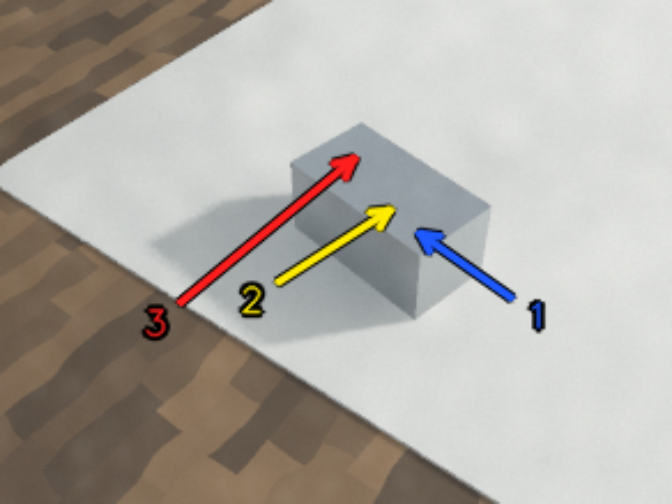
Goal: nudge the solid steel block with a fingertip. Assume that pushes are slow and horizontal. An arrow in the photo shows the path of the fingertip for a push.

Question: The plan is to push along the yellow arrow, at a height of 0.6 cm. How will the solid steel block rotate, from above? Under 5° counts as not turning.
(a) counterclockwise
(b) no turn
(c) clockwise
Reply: c
